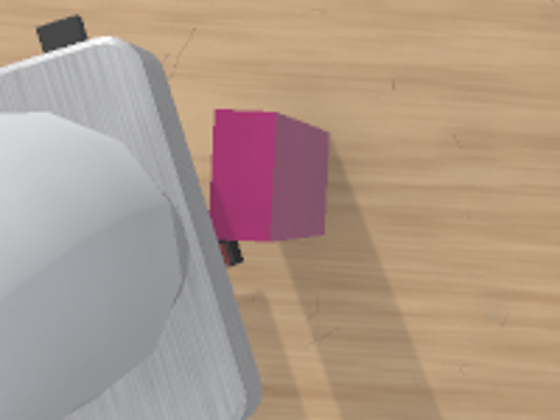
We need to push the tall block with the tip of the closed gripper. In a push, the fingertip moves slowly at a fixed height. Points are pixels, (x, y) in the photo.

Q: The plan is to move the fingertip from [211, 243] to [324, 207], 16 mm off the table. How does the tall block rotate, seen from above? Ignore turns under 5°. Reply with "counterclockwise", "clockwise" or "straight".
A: counterclockwise
